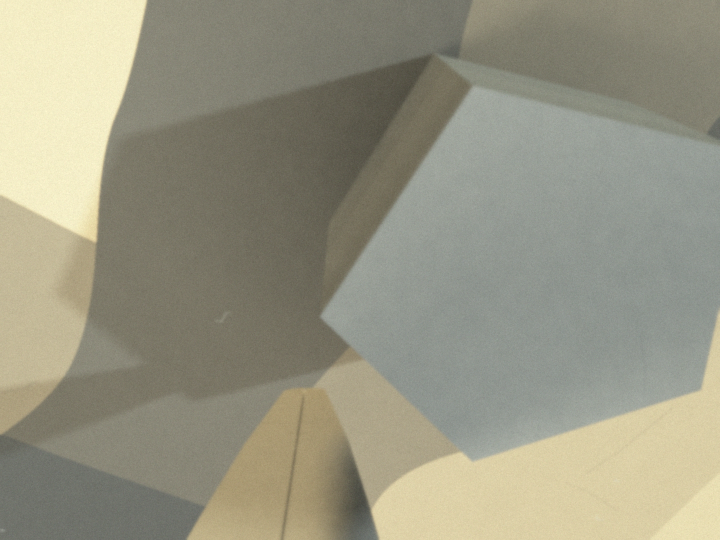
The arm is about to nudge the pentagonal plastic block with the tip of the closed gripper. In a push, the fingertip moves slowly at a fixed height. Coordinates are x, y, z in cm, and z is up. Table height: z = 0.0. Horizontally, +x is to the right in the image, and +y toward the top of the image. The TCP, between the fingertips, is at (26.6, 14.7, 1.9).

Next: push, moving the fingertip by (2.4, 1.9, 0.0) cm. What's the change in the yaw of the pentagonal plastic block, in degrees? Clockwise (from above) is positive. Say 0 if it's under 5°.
0

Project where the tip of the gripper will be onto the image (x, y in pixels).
(449, 303)

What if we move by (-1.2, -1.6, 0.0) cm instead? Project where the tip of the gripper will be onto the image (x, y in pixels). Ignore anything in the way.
(245, 467)

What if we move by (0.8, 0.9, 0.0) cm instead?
(352, 355)
